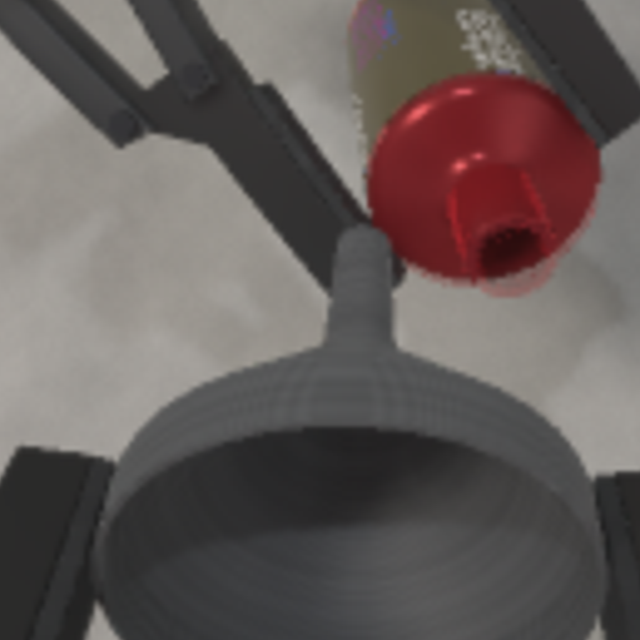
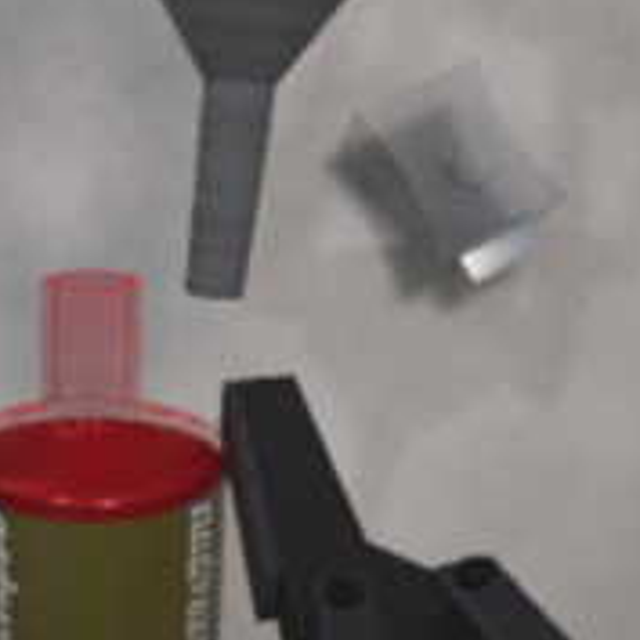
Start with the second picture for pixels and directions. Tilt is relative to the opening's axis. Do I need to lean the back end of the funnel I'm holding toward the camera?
Yes.
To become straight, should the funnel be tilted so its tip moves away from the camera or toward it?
It should be tilted so its tip moves away from the camera.
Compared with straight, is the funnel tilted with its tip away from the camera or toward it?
It's tilted with its tip toward the camera.
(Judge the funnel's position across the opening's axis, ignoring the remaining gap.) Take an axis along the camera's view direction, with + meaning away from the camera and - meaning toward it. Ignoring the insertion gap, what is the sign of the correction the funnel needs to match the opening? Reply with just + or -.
+
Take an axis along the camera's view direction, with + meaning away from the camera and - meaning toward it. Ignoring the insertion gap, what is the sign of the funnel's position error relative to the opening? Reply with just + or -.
-
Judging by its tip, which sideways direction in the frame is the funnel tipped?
Left
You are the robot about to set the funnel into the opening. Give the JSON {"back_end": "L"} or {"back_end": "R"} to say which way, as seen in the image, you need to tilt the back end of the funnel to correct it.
{"back_end": "L"}
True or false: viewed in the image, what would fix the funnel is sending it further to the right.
False
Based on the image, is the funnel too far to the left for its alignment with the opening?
No
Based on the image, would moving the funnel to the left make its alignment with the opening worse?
No
